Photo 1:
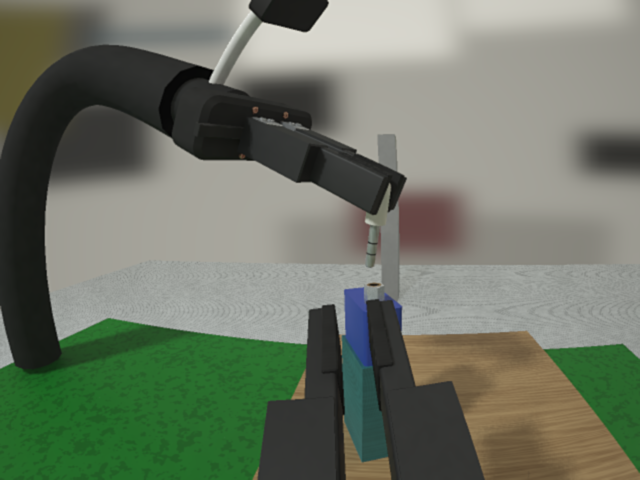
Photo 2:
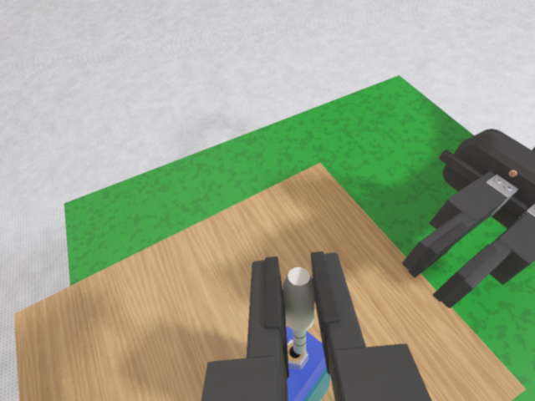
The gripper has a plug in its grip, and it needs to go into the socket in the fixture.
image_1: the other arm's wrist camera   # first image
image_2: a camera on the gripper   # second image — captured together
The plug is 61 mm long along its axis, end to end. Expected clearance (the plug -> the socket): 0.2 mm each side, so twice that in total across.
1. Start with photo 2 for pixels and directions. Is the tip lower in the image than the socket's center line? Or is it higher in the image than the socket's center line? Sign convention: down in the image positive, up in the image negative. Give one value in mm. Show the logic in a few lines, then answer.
Tip at (299,348), socket at (295,351)
Gap along the axis ≈ 13.0 mm
Pushed straight in, it lands at (300,355)
Its miss has a component of 3.3 px down in the image
Scale that way ≈ 1.97 px/mm
Offset = 3.3 / 1.97 = 1.7 mm
Final answer: 1.7
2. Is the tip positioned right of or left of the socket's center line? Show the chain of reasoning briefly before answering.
Tip at (299,348), socket at (295,351)
Gap along the axis ≈ 13.0 mm
Pushed straight in, it lands at (300,355)
Its miss has a component of 5.4 px right
Scale that way ≈ 1.85 px/mm
Offset = 5.4 / 1.85 = 2.9 mm
Final answer: right
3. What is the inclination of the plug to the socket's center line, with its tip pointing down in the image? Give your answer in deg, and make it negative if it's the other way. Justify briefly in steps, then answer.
Tip at (299,348)
50 mm back along its center line: (299,292)
If it were straight, that would be at (294,316)
The difference has a component of 24.6 px up in the image
At about 2.41 px/mm, that's 24.6 / 2.41 = 10.2 mm
Its rear end leans asin(10.2 / 50) = 12° that way, so its tip points down in the image
Final answer: 12
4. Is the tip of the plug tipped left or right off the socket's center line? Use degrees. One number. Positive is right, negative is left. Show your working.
Tip at (299,348)
50 mm back along its center line: (299,292)
If it were straight, that would be at (294,316)
The difference has a component of 6.2 px right
At about 2.47 px/mm, that's 6.2 / 2.47 = 2.5 mm
Its rear end leans asin(2.5 / 50) = 3° that way, so its tip points left
Final answer: -3
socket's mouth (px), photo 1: (374,284)
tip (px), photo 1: (369,266)
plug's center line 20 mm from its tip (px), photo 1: (373,237)
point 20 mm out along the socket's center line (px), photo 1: (373,255)
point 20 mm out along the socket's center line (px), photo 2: (292,341)
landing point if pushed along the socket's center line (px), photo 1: (369,285)
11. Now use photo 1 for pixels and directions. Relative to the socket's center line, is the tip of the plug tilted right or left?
left
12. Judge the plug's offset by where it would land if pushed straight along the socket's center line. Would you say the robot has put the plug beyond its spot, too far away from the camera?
No
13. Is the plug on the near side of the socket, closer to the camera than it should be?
Yes
